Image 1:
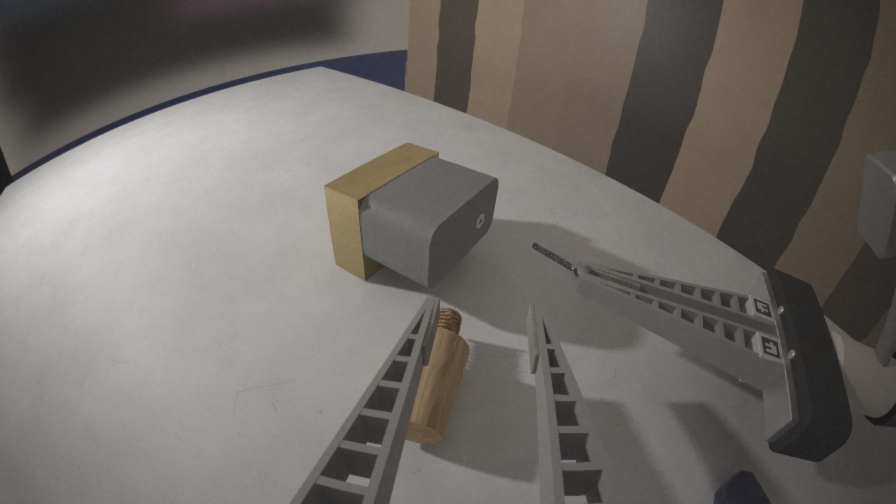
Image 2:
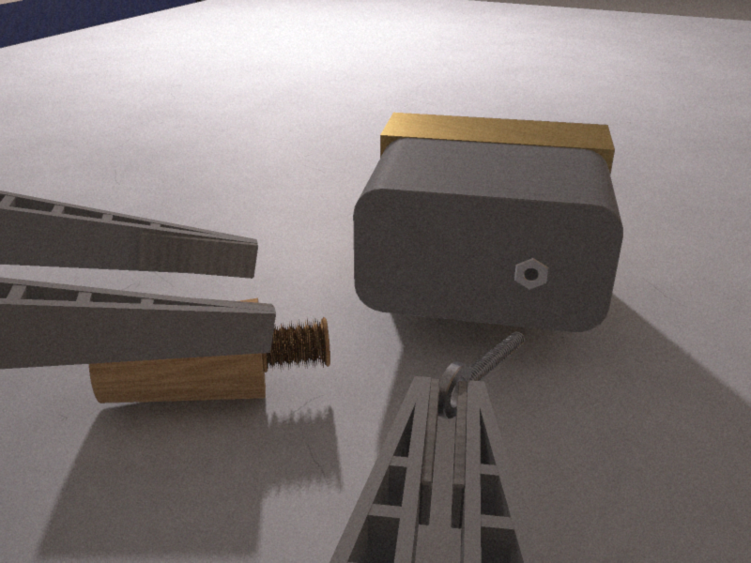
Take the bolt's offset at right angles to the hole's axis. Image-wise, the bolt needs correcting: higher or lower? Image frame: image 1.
Higher
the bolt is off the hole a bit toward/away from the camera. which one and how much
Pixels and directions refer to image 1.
toward, 3.6 mm
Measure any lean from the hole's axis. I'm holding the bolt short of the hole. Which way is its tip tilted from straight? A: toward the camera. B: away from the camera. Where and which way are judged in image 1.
B
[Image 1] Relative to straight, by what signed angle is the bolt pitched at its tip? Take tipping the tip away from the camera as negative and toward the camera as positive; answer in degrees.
-24.7°
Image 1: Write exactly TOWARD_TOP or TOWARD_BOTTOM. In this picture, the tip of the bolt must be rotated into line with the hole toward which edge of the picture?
TOWARD_BOTTOM
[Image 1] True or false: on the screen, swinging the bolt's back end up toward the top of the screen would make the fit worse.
False
